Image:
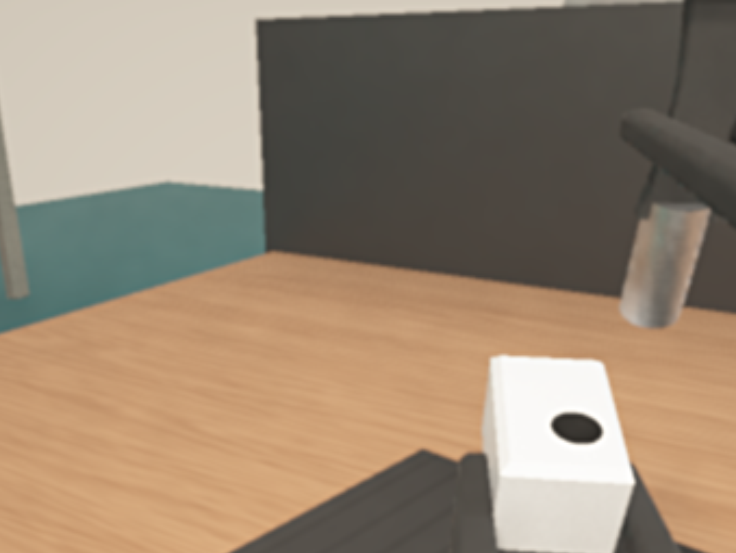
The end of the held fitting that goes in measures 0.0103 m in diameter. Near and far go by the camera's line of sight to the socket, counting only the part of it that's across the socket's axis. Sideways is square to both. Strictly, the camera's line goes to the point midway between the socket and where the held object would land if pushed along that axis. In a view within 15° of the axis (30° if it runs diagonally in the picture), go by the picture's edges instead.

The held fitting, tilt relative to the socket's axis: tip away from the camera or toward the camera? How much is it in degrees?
0.0 degrees
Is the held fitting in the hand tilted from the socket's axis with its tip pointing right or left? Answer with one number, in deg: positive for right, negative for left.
0.0
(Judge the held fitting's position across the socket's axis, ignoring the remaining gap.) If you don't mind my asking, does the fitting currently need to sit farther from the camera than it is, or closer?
closer
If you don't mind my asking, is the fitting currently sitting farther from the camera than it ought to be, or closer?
farther
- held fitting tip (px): (648, 313)
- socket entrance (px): (576, 427)
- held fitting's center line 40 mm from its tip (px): (708, 87)
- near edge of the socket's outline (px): (572, 444)
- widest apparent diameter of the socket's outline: 56 px
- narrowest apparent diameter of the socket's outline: 34 px
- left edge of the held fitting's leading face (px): (620, 308)
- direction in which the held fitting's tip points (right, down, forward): [0.00, 0.79, 0.62]
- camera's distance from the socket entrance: 16.5 cm
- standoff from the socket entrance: 25.6 mm
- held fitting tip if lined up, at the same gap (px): (601, 319)
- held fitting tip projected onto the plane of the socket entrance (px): (619, 421)
